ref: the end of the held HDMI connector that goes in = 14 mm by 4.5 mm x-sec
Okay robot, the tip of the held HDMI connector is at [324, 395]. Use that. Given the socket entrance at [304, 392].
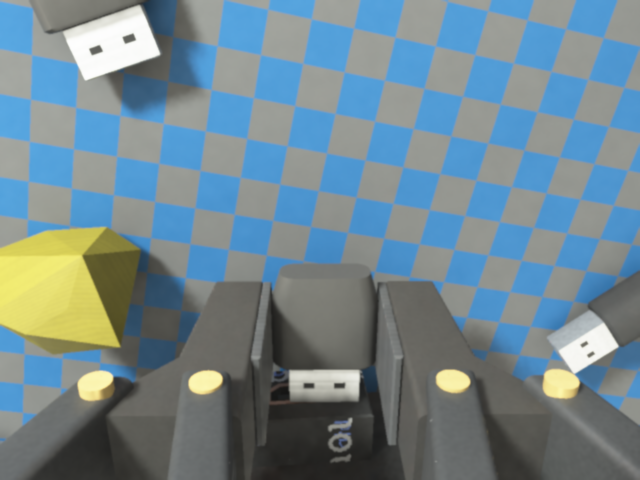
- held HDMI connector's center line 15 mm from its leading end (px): [324, 333]
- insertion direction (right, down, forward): [0.00, 0.92, 0.39]
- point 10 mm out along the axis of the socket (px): [304, 352]
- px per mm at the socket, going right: 4.8
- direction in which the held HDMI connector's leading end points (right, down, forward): [0.00, 0.92, 0.39]
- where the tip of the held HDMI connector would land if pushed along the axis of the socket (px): [324, 396]
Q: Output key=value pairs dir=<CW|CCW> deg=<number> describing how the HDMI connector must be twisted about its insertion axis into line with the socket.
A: dir=CCW deg=5
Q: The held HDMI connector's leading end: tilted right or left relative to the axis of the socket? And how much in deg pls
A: 0°
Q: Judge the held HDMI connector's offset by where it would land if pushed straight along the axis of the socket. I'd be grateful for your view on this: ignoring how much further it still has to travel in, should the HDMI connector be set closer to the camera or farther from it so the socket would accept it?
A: farther
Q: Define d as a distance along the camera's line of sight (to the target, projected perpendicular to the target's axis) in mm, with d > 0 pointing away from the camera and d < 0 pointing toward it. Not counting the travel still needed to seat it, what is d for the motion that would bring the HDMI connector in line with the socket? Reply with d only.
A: 1
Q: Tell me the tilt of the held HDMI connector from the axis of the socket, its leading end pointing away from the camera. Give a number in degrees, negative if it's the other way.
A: 0
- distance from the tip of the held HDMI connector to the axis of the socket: 4 mm
